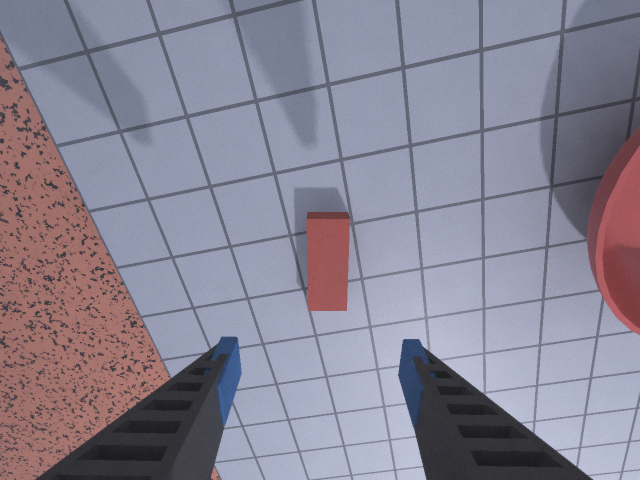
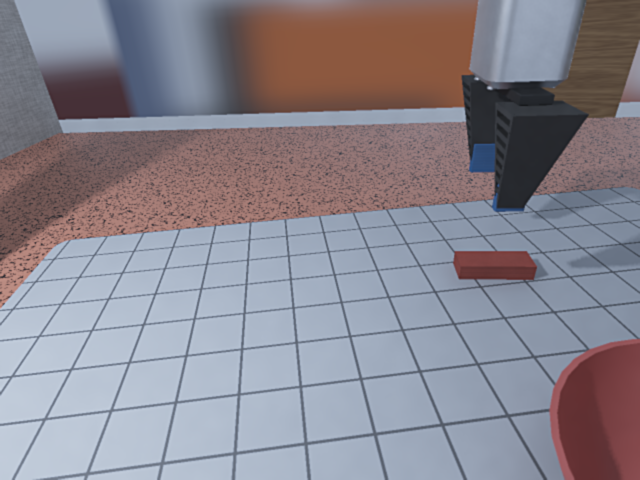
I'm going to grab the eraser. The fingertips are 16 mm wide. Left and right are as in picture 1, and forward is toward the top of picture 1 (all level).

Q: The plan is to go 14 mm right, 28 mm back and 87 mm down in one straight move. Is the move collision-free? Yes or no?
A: No
